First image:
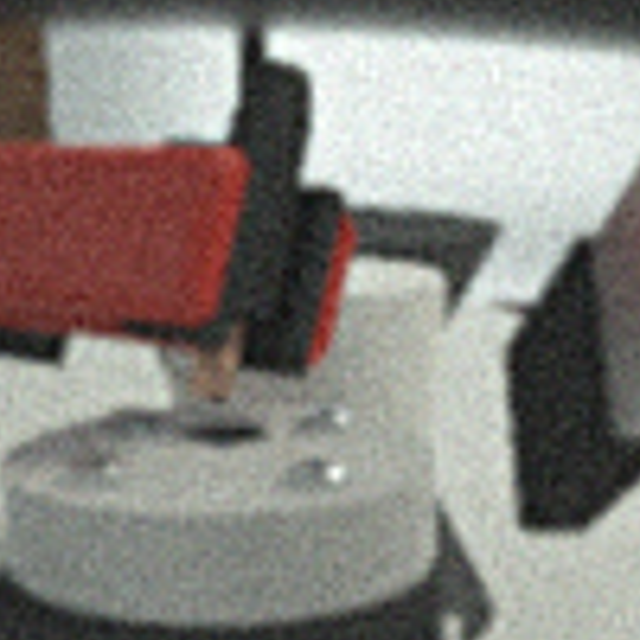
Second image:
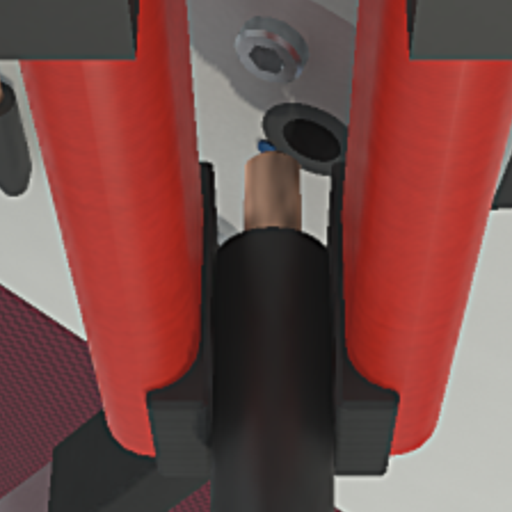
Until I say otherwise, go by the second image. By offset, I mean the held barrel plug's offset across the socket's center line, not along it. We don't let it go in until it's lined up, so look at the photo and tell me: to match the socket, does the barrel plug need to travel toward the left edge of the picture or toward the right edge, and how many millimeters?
Toward the right edge, 2.5 mm
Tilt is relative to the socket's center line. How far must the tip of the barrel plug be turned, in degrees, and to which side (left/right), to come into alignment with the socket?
22 degrees, right
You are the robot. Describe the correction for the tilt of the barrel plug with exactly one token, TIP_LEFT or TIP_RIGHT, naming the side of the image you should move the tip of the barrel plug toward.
TIP_RIGHT
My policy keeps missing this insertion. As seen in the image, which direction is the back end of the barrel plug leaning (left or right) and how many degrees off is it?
Right, 22 degrees
